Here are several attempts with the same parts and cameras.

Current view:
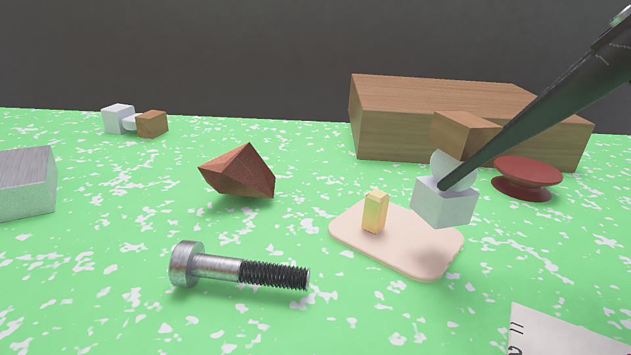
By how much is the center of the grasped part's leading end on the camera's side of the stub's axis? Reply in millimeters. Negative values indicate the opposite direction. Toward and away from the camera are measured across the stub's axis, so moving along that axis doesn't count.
9.8
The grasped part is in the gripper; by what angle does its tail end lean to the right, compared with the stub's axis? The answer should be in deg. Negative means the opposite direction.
2.3
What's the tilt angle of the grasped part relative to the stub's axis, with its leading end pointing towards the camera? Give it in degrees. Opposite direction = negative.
1.8
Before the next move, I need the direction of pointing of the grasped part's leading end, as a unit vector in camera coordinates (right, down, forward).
[-0.11, 0.89, 0.44]

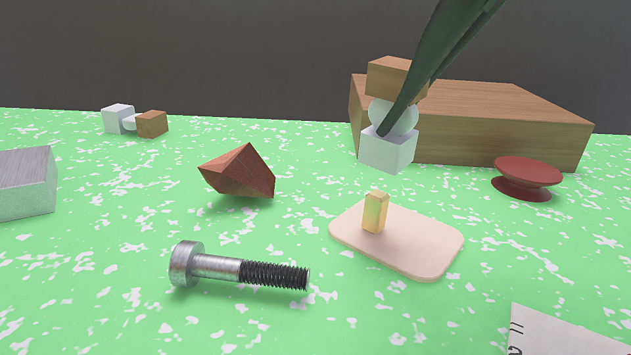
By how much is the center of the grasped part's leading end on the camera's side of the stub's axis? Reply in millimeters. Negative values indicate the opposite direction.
1.3
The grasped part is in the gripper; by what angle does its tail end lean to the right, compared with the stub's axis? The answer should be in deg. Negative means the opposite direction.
-0.2
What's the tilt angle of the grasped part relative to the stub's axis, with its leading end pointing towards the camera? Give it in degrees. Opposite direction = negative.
-4.6
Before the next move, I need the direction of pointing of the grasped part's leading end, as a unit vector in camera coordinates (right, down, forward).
[-0.03, 0.85, 0.53]

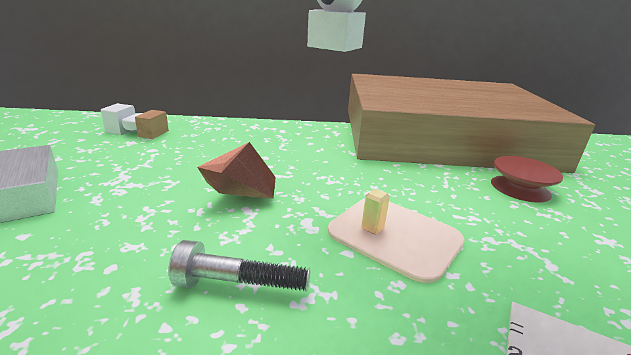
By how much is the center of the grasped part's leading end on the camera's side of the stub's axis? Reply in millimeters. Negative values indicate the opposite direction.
-18.1
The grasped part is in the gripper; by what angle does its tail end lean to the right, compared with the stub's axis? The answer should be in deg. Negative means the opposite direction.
0.0
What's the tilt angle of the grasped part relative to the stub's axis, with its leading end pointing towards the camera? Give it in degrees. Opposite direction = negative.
0.0
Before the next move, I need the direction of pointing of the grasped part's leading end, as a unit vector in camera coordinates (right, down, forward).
[-0.06, 0.89, 0.46]

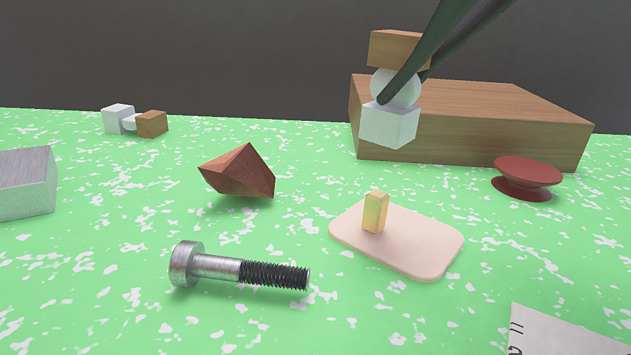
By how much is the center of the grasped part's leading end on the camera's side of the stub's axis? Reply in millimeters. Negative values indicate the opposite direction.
0.0
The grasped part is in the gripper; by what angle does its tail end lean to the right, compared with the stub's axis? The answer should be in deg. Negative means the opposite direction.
0.0
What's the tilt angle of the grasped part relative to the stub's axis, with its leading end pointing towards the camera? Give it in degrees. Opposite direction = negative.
0.0
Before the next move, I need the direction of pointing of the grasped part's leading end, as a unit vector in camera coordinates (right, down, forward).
[-0.06, 0.89, 0.46]

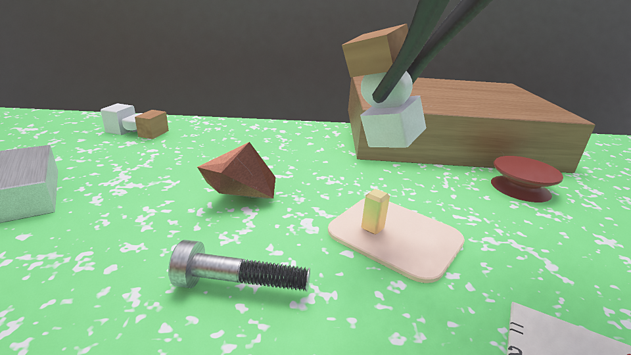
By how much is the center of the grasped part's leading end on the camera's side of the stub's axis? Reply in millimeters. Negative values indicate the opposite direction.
2.7
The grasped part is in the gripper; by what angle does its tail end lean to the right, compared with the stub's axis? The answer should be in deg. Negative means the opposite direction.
-20.5
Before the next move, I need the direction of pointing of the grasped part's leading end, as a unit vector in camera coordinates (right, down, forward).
[0.30, 0.86, 0.41]

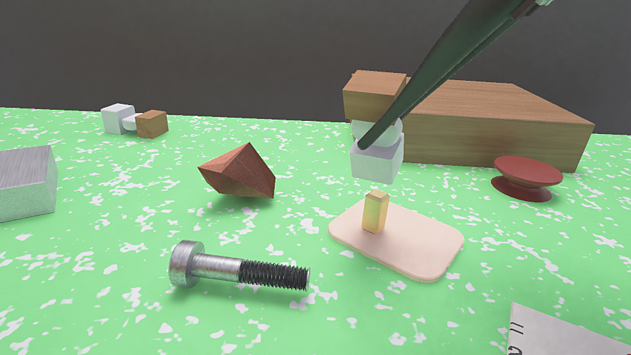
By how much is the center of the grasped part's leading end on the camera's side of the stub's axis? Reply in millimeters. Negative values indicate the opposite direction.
1.2
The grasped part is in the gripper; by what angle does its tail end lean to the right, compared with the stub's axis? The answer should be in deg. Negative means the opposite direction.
-7.7
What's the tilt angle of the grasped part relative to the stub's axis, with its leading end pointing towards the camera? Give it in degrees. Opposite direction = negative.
-17.6
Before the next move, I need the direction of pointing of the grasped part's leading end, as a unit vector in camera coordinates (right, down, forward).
[0.14, 0.73, 0.67]

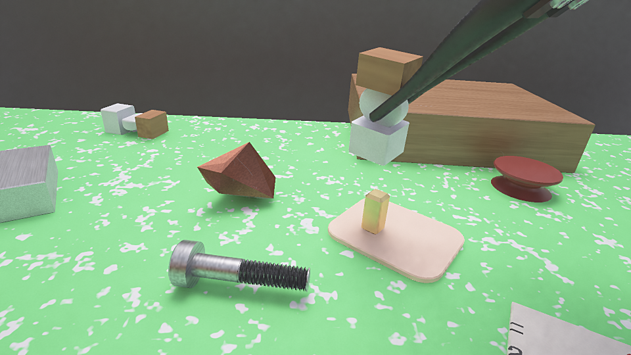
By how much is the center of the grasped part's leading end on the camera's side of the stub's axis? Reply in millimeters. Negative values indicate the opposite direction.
-2.4
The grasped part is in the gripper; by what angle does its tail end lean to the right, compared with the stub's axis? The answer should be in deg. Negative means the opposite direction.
0.6
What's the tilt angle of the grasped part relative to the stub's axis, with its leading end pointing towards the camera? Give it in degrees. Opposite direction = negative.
-5.1
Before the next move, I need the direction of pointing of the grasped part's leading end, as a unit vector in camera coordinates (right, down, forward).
[-0.05, 0.84, 0.54]

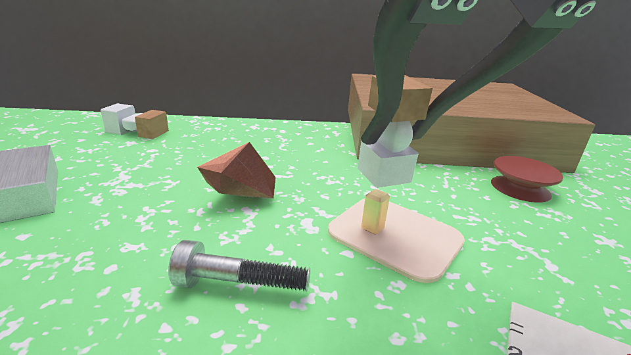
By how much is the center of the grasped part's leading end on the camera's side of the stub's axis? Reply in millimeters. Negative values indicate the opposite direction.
0.6
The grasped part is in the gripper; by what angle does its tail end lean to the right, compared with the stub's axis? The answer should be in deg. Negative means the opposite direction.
1.2
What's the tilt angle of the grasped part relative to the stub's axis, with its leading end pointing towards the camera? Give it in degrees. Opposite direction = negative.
-2.5
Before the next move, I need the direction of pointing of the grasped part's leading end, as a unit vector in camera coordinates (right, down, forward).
[-0.07, 0.86, 0.50]
